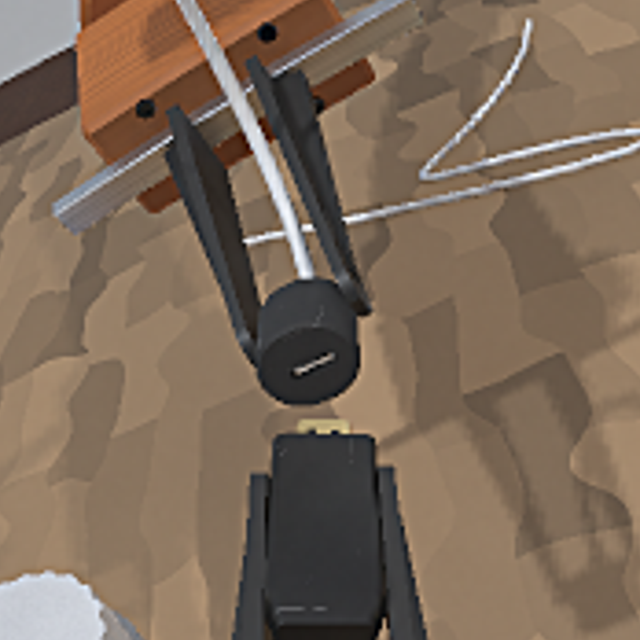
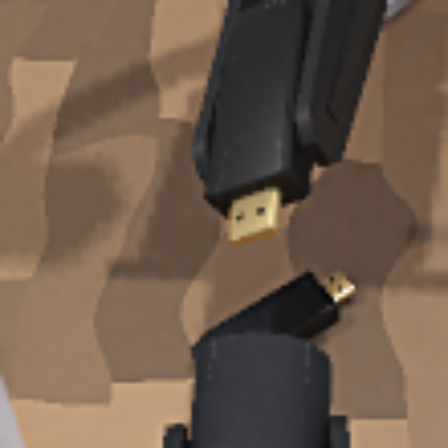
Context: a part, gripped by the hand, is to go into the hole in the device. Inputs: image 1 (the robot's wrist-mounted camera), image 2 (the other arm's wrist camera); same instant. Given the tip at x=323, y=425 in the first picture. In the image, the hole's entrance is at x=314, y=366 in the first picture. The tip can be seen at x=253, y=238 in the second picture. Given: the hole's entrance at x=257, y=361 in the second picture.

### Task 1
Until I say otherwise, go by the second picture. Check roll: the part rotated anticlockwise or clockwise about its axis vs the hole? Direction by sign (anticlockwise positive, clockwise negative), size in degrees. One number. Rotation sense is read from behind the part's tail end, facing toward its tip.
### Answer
-29.9
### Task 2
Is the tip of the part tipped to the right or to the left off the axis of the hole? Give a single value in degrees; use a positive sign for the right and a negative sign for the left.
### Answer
-0.4
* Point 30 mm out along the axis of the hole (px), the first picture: x=314, y=474
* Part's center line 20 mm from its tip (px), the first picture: x=324, y=508
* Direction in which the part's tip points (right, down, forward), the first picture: [-0.05, -0.60, 0.80]
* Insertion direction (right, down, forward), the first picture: [-0.06, -0.60, 0.80]
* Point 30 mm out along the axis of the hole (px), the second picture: x=271, y=180
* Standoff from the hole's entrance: 19.4 mm
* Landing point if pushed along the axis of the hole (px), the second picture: x=242, y=359
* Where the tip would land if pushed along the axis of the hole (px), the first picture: x=322, y=359
